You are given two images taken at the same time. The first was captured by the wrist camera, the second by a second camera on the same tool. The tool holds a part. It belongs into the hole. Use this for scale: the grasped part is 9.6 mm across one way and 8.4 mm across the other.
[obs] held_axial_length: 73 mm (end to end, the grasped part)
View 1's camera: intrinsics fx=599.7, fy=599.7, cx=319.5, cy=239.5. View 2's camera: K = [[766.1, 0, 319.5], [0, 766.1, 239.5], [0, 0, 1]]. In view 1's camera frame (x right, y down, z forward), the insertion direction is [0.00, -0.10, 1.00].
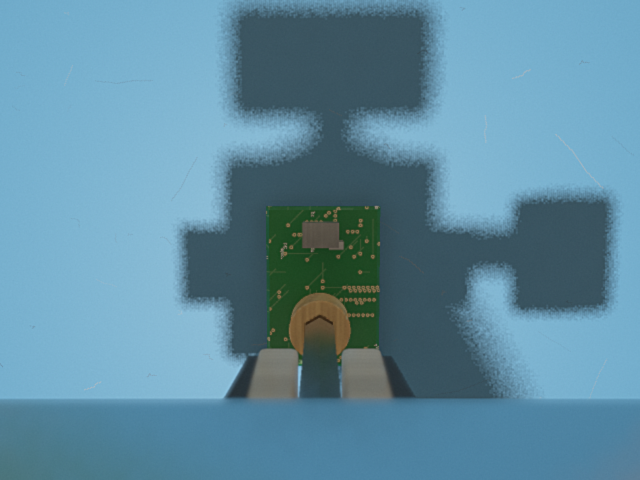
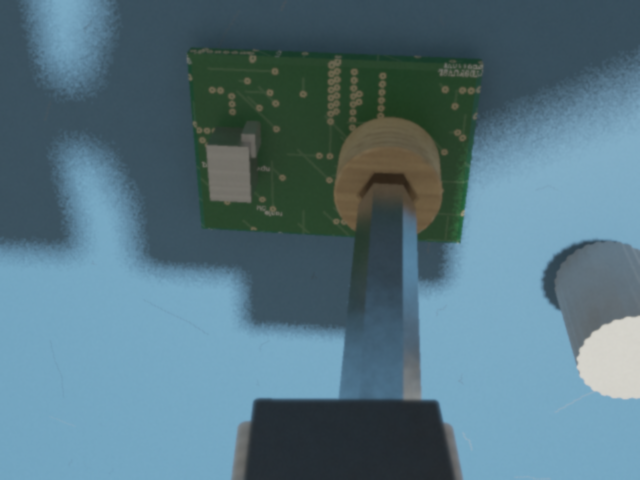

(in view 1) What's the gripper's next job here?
It's lined up and straight, so slide it straight in.

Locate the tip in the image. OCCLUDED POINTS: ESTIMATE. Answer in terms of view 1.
(319, 333)

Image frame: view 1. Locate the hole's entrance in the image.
(319, 331)

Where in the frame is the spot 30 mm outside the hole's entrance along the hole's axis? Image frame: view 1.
(319, 361)

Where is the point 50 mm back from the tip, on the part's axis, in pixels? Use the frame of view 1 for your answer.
(319, 393)

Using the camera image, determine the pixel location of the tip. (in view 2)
(386, 204)

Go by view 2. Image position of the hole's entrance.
(387, 196)

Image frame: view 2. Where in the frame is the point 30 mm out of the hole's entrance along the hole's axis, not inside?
(383, 301)

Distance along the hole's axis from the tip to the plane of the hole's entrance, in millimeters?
3 mm

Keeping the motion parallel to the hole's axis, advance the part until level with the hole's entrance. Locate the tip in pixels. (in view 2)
(387, 196)

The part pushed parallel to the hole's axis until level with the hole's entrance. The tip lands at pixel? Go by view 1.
(319, 330)
